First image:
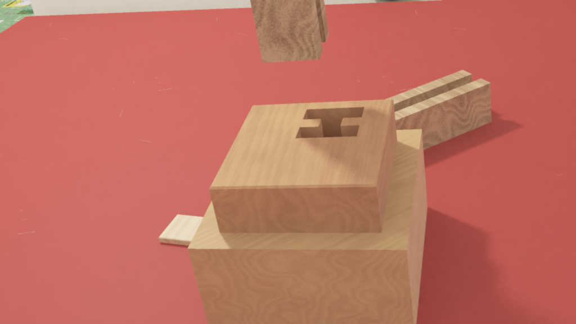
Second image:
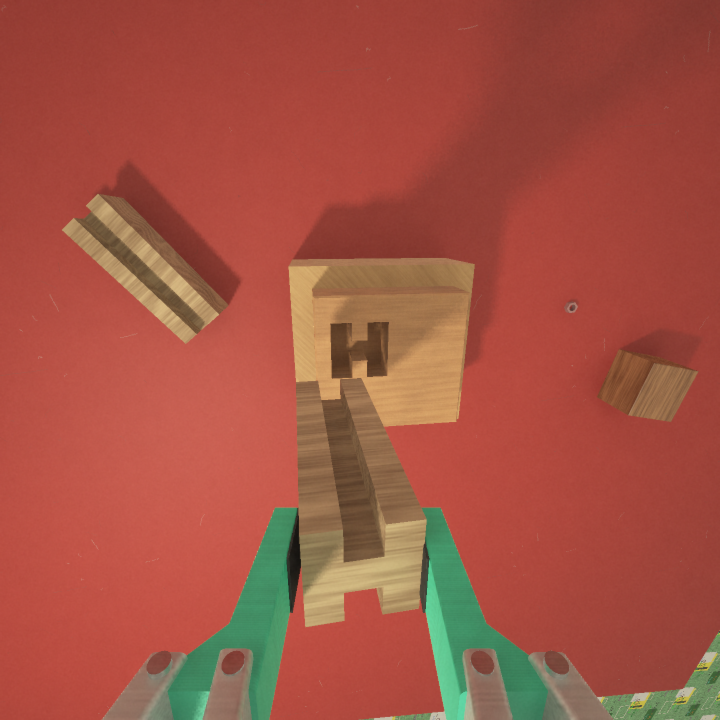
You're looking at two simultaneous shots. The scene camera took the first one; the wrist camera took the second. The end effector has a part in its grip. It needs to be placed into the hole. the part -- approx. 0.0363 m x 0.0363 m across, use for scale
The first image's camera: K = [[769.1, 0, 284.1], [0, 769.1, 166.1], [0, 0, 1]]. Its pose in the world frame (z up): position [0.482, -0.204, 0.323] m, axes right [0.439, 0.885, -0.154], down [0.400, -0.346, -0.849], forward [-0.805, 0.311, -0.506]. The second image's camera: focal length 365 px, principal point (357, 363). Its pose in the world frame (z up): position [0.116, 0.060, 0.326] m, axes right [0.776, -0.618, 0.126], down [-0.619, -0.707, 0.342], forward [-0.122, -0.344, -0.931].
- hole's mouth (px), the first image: (330, 122)
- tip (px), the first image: (296, 48)
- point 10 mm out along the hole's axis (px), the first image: (328, 108)
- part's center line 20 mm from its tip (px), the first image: (291, 18)
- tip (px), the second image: (329, 409)
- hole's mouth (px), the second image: (359, 350)
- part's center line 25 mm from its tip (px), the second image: (334, 431)
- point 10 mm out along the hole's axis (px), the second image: (361, 355)
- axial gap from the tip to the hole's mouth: 42 mm
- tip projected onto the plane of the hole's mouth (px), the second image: (326, 380)
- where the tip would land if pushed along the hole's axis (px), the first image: (305, 106)

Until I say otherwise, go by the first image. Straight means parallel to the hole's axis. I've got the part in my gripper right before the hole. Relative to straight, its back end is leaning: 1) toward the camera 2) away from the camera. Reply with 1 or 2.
1

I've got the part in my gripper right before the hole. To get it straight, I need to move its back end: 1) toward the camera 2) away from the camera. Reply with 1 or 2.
2

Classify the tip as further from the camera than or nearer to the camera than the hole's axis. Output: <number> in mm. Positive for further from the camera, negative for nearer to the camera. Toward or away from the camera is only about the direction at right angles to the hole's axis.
27

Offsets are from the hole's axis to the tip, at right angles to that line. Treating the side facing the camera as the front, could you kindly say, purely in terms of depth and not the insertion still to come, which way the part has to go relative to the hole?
Toward the front

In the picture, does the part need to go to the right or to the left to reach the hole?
It needs to go to the right.
